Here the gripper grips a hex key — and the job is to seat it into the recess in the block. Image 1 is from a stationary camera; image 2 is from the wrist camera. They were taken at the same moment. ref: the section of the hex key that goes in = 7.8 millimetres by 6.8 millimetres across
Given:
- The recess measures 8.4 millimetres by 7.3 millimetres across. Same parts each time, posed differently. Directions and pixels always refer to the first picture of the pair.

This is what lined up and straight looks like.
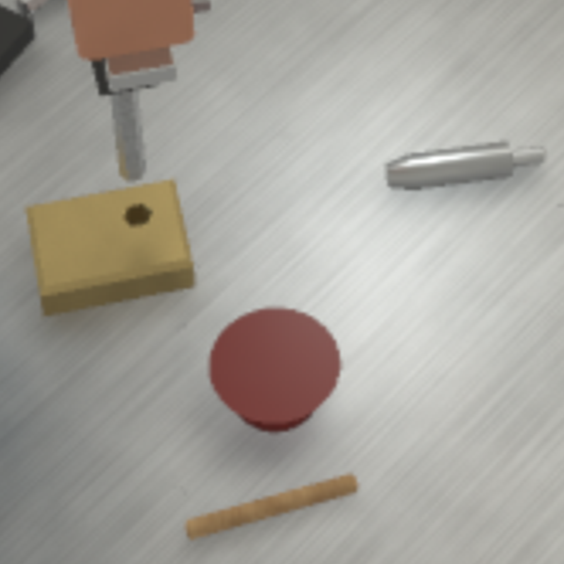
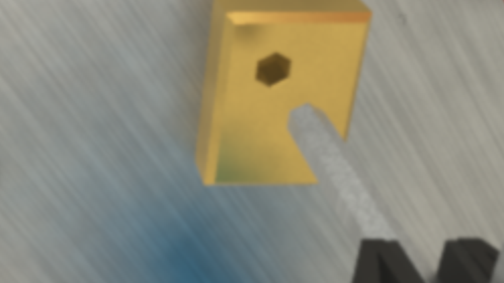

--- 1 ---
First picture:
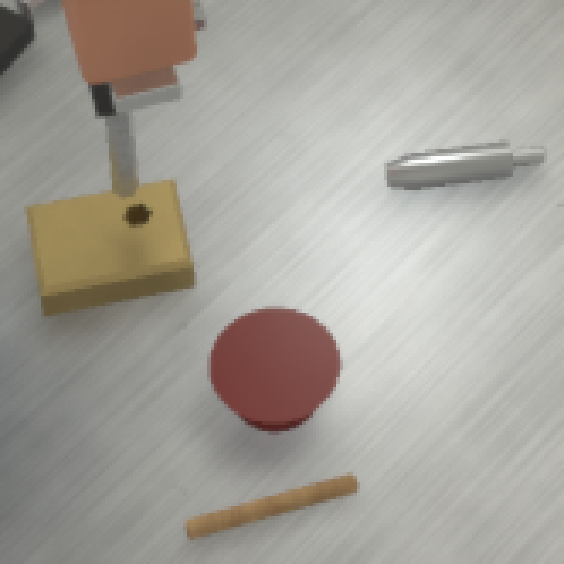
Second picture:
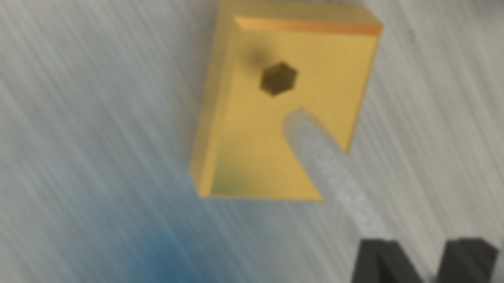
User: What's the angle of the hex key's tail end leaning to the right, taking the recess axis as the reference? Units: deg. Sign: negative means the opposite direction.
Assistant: 1

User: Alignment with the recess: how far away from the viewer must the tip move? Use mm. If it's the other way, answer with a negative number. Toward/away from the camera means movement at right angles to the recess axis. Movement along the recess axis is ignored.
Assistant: 0.3
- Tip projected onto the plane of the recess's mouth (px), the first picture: (128, 216)

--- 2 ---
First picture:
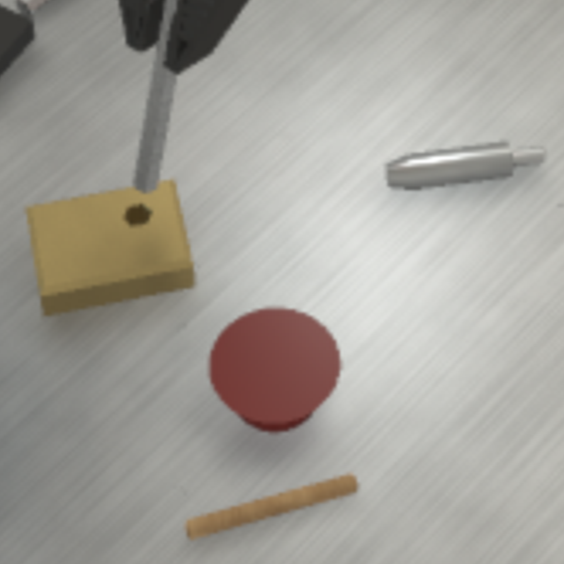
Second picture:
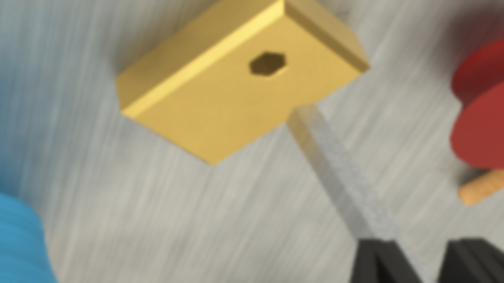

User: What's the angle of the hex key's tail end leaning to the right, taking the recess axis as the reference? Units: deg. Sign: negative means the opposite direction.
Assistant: 13

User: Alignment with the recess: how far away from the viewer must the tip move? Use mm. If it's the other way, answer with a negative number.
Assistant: 1.5
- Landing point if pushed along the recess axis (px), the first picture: (147, 217)

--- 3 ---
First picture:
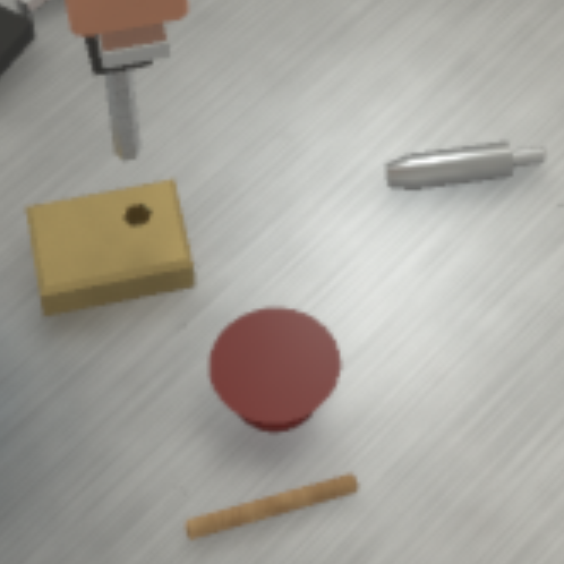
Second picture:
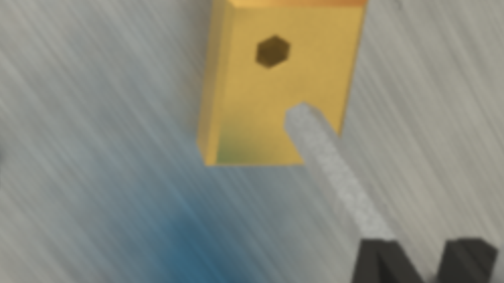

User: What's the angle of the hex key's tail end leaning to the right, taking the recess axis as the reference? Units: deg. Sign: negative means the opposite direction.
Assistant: 0

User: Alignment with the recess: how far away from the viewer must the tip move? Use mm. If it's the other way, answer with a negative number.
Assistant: -2.5
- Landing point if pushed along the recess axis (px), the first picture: (133, 208)

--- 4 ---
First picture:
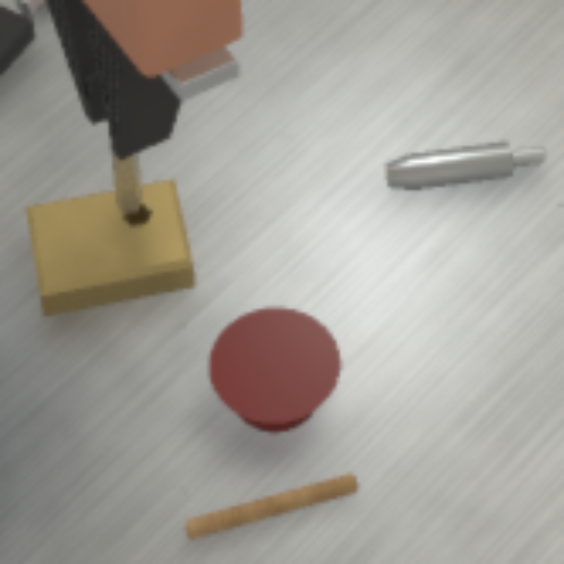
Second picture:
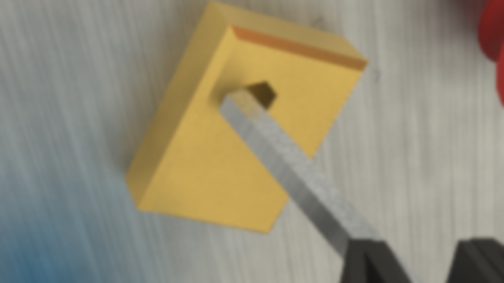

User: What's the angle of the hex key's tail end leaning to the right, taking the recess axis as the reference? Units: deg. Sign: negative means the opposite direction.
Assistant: 0

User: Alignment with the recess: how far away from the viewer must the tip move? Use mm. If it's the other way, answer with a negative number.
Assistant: -4.1
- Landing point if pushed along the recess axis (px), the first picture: (129, 204)
